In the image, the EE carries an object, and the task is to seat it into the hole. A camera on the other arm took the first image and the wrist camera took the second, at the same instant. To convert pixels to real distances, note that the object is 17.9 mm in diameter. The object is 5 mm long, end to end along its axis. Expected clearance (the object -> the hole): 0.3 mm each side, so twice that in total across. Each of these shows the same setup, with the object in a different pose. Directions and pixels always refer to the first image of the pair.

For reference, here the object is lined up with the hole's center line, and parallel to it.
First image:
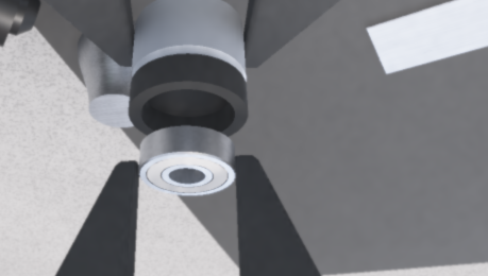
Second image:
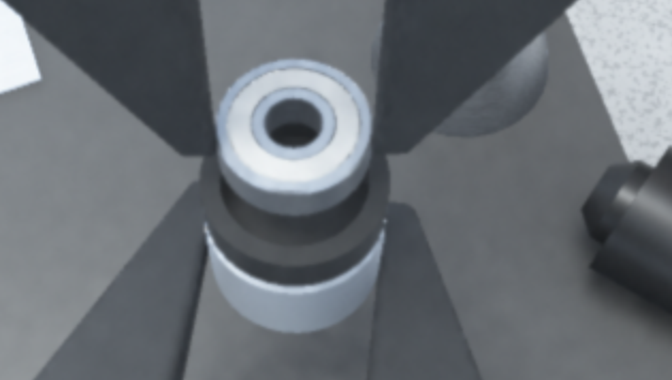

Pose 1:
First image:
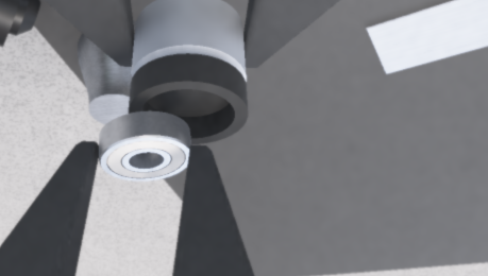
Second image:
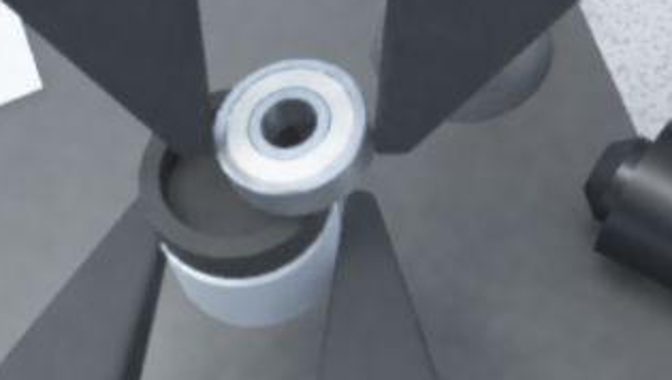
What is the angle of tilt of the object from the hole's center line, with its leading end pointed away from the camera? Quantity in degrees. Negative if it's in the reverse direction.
+1

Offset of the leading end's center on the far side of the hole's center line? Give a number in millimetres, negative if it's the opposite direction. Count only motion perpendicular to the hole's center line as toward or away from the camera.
+1.8
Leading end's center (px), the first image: [144, 136]
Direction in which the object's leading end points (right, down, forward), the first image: [-0.08, -0.80, 0.60]

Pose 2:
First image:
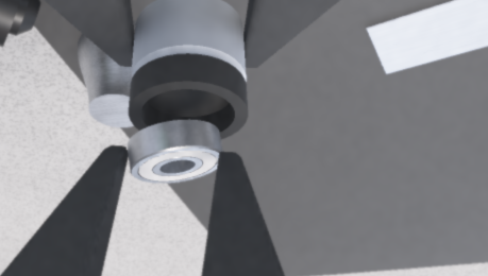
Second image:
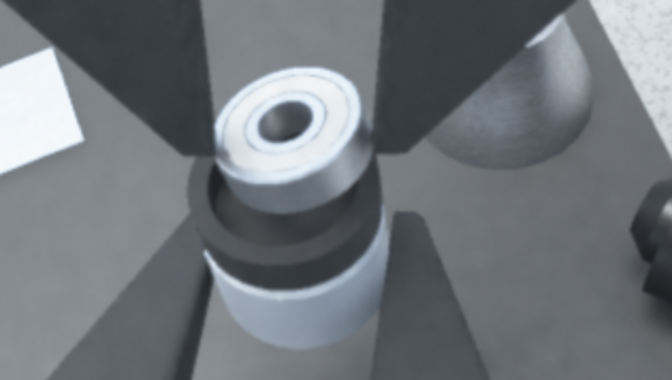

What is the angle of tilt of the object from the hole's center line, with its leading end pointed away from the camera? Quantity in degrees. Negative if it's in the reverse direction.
-6

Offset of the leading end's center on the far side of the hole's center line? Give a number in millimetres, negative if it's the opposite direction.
+0.4
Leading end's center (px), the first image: [173, 140]
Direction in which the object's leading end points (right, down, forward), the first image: [-0.13, -0.86, 0.50]

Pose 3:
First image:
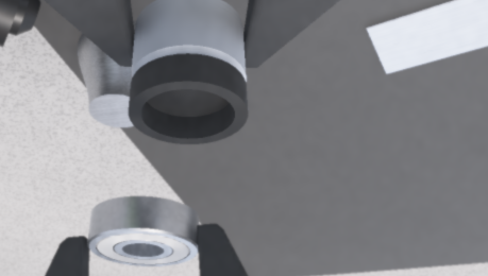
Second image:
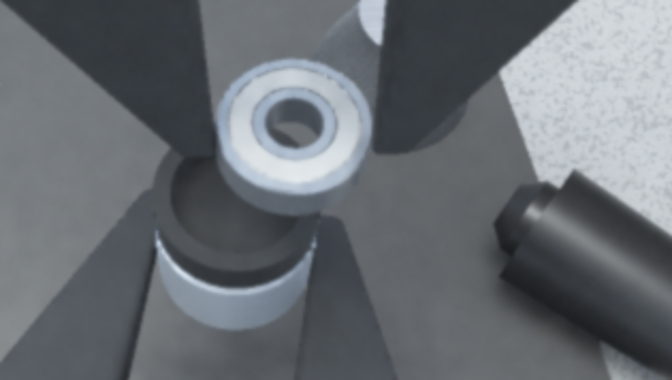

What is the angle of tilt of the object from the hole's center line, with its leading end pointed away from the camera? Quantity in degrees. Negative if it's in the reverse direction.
0

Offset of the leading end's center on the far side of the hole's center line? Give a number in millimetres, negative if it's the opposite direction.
-4.7
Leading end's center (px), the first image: [144, 217]
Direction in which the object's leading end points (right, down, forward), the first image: [0.04, -0.81, 0.58]
